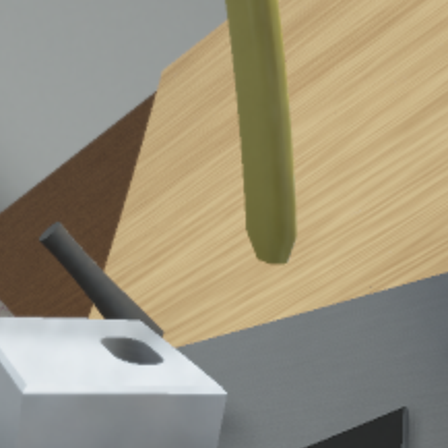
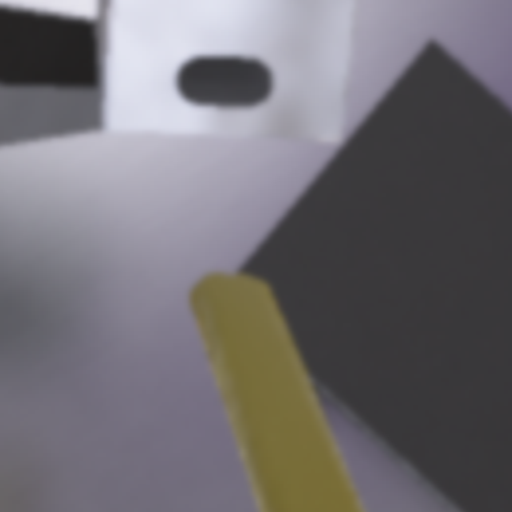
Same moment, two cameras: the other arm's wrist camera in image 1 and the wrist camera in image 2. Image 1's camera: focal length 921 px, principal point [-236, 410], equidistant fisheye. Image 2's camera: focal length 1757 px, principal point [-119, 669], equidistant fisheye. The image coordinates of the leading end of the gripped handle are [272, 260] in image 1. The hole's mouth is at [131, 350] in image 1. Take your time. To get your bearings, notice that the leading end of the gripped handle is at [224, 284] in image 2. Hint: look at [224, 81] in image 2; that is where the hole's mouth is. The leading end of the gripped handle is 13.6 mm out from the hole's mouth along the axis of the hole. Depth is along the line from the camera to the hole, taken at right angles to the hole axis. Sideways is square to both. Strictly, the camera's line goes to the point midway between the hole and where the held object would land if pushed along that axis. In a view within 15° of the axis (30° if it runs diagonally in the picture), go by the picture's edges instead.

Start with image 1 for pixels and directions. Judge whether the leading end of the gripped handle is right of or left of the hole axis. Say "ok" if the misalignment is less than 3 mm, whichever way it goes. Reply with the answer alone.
right
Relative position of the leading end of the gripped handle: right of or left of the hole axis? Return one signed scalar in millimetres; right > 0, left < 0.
18.3
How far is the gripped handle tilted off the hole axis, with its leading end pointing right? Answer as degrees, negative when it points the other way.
10
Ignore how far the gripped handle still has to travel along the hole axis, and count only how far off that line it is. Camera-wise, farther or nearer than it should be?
Farther
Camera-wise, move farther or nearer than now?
Nearer
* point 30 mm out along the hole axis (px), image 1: [154, 130]
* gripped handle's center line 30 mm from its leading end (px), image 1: [256, 45]
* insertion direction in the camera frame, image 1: [0.00, 0.93, 0.38]
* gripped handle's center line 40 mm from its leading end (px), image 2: [287, 446]
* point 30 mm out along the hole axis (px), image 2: [248, 207]
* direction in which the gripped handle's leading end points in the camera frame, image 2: [0.00, -0.60, 0.80]
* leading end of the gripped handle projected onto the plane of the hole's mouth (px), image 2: [215, 225]
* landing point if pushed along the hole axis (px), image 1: [258, 352]
